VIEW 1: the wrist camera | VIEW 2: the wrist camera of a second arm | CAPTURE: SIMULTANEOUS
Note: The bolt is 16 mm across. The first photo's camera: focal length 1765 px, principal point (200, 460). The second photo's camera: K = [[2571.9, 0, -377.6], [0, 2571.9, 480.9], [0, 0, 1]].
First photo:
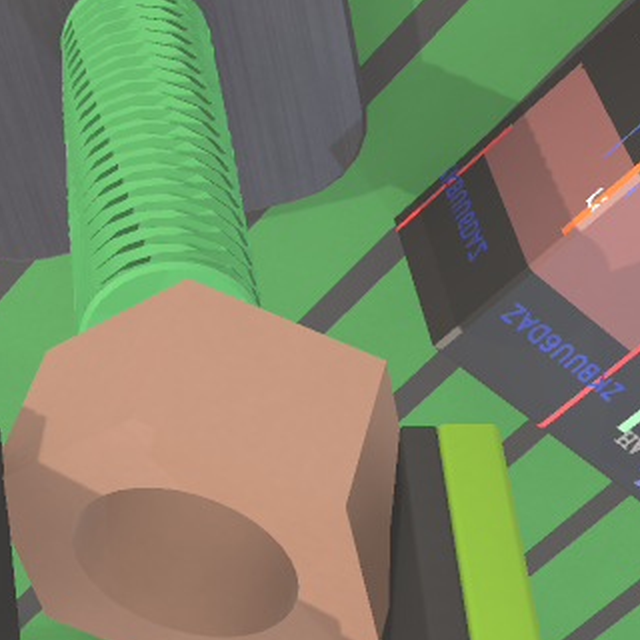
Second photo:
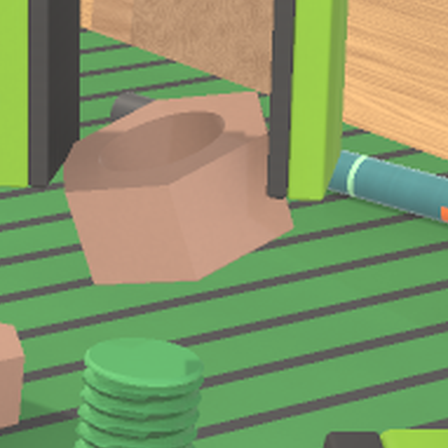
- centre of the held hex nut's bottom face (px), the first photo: (233, 423)
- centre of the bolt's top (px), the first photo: (171, 341)
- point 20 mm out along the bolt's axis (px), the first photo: (191, 504)
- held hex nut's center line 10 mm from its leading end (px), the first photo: (197, 526)
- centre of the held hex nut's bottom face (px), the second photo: (189, 235)
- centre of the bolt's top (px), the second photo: (144, 358)
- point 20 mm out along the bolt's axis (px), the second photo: (160, 212)
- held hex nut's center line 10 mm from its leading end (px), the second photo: (169, 166)
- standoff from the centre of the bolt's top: 1.6 cm
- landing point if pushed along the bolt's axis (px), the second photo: (176, 350)
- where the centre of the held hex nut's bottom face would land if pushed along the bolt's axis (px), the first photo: (213, 297)

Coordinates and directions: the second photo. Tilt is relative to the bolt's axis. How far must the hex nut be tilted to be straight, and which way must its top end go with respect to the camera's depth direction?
7 degrees, top end away from the camera

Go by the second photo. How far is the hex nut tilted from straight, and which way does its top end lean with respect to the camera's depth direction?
7 degrees, top end toward the camera

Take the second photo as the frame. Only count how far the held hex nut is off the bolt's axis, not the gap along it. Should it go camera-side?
Yes.

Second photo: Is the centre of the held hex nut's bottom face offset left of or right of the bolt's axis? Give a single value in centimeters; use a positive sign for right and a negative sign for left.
0.4

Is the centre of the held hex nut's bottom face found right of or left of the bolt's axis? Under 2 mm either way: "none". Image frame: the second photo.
right

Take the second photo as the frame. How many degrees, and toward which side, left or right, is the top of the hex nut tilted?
21 degrees, left

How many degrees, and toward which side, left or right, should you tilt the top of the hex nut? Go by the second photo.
21 degrees, right

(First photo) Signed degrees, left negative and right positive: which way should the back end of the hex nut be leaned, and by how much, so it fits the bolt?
+21°

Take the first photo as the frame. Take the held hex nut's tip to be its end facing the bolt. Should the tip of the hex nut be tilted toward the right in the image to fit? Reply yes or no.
no

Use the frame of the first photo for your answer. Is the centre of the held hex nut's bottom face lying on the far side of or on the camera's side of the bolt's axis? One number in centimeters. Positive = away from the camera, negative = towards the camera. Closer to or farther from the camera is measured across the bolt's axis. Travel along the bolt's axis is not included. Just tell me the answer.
-0.4
